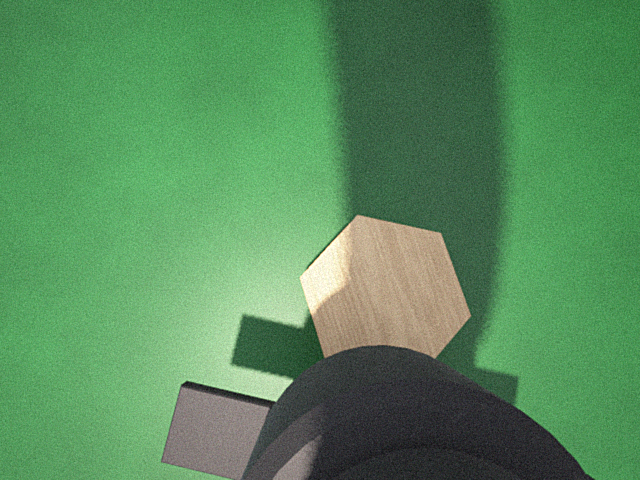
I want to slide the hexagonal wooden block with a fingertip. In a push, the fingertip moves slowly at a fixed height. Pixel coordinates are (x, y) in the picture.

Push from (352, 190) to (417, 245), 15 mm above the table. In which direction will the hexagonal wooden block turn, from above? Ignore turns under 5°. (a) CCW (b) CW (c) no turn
b
